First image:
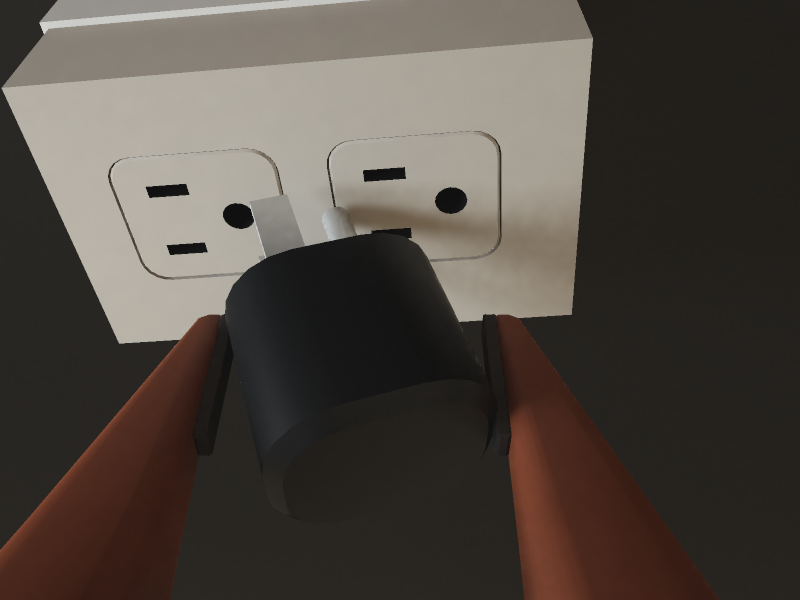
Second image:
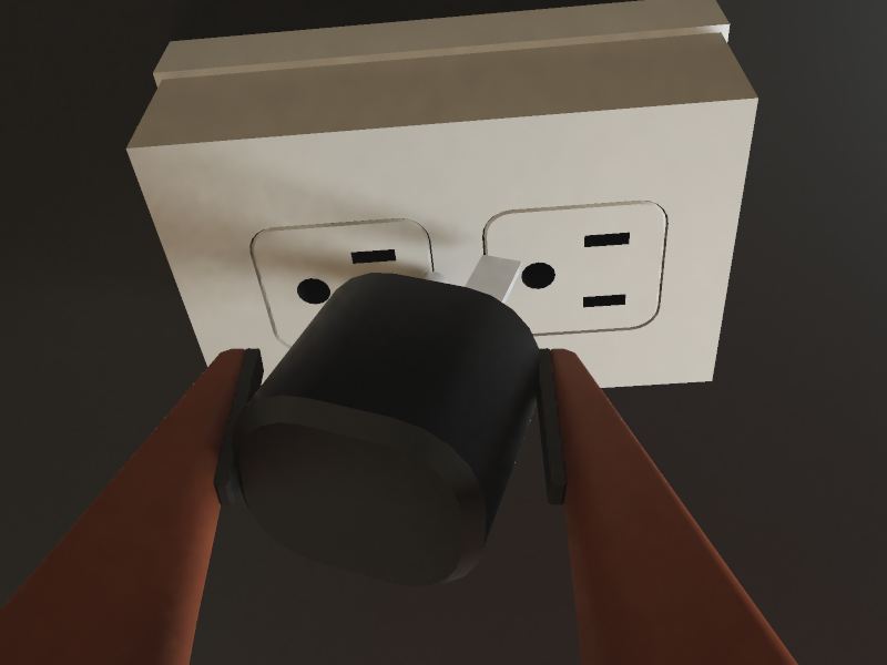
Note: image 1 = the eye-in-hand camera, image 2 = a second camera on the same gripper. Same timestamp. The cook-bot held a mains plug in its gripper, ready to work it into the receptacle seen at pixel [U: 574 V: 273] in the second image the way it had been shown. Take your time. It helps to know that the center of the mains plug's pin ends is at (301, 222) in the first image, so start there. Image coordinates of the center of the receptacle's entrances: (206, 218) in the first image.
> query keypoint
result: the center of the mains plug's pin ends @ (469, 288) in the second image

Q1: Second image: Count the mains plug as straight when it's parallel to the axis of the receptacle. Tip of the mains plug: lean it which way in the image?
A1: Left
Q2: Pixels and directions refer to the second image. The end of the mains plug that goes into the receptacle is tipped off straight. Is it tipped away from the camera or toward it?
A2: away
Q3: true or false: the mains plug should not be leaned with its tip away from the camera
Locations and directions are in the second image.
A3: true
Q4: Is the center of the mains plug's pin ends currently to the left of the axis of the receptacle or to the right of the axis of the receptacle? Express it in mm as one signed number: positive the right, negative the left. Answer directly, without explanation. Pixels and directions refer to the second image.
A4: -17
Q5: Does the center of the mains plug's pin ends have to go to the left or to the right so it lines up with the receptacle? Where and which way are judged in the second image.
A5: right
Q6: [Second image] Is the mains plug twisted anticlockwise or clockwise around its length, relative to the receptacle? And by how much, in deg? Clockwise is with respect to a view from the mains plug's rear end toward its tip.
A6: clockwise, 5°
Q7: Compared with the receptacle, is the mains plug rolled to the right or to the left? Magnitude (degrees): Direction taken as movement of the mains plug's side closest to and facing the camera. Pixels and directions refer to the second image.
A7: right, 5°
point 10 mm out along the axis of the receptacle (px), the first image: (195, 253)
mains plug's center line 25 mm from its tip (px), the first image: (338, 327)
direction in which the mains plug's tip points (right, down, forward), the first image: [-0.31, -0.71, 0.63]
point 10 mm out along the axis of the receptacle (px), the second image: (581, 313)
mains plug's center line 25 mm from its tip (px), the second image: (419, 380)
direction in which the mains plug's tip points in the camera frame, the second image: [0.31, -0.55, 0.77]
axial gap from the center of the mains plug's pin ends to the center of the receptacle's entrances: 3 mm
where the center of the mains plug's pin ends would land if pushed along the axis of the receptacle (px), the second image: (469, 278)
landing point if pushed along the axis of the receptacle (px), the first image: (302, 213)
